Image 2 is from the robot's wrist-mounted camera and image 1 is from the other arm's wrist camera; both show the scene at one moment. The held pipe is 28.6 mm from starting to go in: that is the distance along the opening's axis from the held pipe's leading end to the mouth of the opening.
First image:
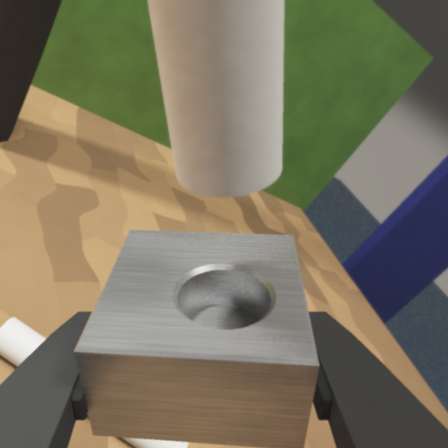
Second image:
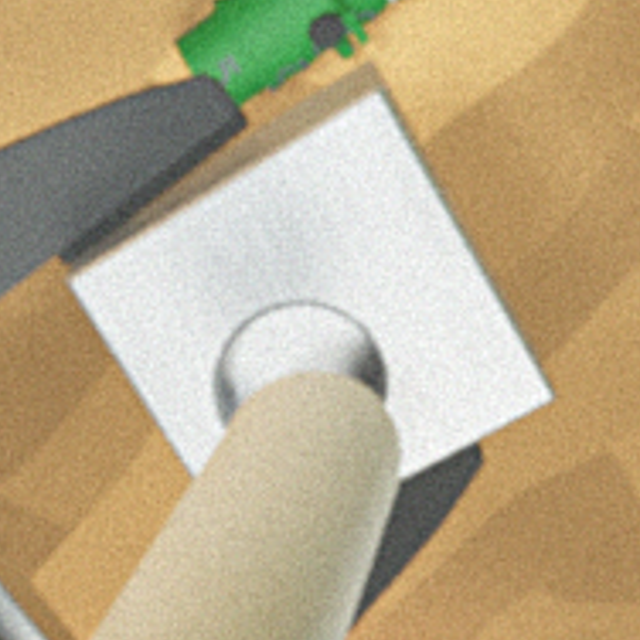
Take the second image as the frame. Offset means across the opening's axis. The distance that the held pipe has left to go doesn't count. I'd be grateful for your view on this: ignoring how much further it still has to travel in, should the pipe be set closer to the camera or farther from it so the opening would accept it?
farther
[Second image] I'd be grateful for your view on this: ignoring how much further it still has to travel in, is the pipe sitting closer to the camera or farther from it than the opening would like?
closer
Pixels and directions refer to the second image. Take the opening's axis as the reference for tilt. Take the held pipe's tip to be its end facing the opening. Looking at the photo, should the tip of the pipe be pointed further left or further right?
It should be pointed further left.
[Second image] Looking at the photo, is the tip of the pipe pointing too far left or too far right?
It's pointing too far right.
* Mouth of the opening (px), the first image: (224, 293)
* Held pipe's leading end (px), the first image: (228, 168)
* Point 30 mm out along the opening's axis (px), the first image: (226, 164)
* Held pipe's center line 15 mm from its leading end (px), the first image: (222, 89)
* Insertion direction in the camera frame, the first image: [0.01, 0.86, 0.51]
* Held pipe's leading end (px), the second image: (313, 454)
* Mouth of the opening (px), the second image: (299, 387)
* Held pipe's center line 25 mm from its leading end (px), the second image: (276, 531)
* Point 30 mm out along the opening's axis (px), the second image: (299, 464)
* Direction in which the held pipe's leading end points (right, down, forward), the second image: [0.32, -0.39, 0.86]
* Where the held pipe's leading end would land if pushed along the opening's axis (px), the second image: (312, 382)
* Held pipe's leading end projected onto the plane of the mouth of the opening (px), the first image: (225, 288)
